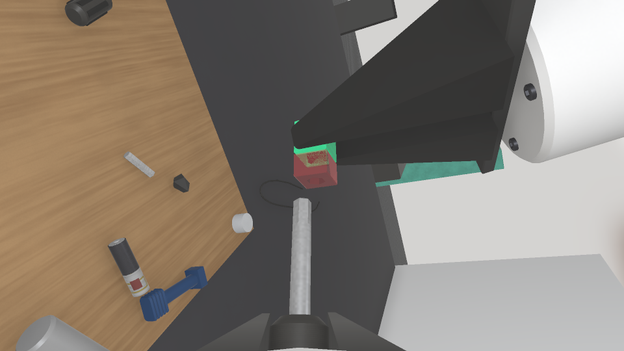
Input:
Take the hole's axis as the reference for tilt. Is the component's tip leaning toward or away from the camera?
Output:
It's leaning away from the camera.

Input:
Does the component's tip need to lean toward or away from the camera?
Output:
It needs to lean toward the camera.

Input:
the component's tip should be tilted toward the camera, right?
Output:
yes

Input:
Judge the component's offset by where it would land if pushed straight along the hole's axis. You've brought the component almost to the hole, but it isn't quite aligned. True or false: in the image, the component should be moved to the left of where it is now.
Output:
False

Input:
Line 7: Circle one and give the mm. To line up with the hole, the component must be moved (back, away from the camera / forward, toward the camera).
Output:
Forward, toward the camera, 3 mm

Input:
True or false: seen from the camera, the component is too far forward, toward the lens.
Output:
False

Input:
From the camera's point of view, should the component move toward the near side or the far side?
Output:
Toward the near side.
